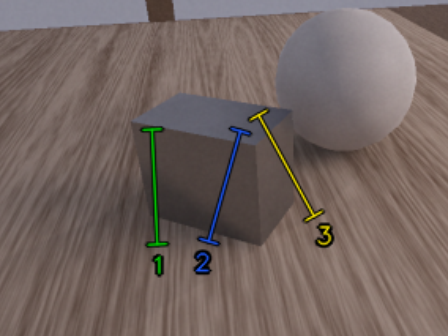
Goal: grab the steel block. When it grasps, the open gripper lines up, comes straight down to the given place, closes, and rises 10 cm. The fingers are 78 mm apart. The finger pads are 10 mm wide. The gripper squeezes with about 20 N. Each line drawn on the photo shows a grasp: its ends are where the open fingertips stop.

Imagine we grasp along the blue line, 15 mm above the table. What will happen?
It's held firmly, and lifts cleanly.
